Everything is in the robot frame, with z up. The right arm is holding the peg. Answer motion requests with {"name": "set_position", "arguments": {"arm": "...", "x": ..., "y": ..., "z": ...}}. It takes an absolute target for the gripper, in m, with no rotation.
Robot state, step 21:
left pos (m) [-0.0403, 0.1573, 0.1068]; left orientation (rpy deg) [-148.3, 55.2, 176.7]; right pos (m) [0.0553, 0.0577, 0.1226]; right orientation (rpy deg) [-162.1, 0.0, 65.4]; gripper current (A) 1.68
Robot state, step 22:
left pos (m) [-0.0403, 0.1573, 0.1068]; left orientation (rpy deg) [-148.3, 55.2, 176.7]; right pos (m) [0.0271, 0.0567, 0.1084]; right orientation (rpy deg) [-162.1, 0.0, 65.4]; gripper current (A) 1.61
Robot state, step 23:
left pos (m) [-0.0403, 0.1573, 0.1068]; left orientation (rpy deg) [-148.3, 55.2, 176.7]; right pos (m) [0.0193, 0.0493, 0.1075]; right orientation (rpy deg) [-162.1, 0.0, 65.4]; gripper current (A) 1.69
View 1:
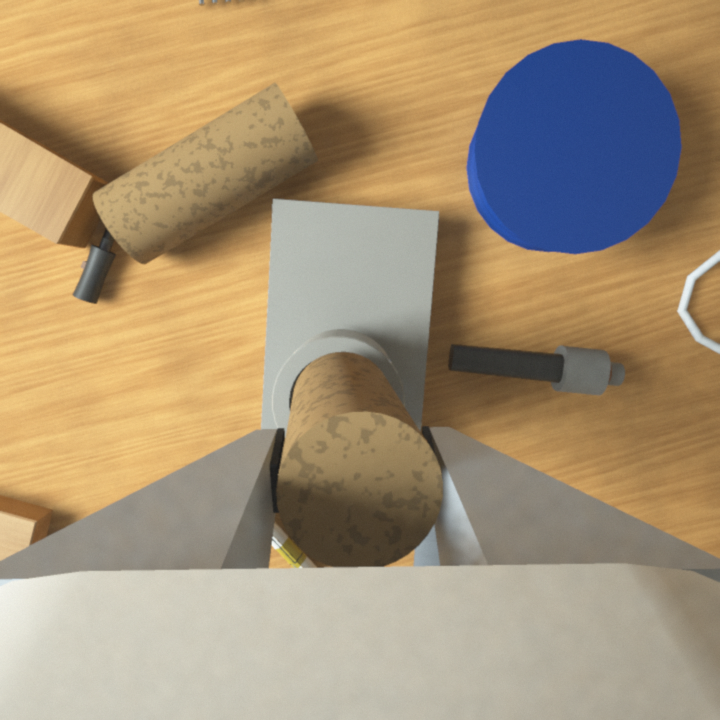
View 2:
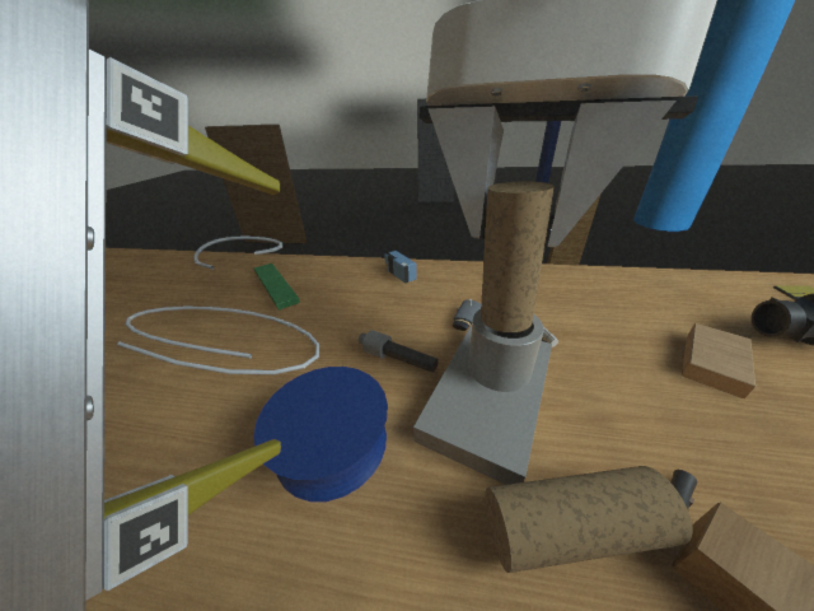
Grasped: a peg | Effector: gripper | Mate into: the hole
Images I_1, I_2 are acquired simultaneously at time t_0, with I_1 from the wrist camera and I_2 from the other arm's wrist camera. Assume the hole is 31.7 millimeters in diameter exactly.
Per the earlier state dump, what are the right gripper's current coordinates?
[0.0193, 0.0493, 0.1075]

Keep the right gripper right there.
{"name": "set_position", "arguments": {"arm": "right", "x": 0.0193, "y": 0.0493, "z": 0.1075}}
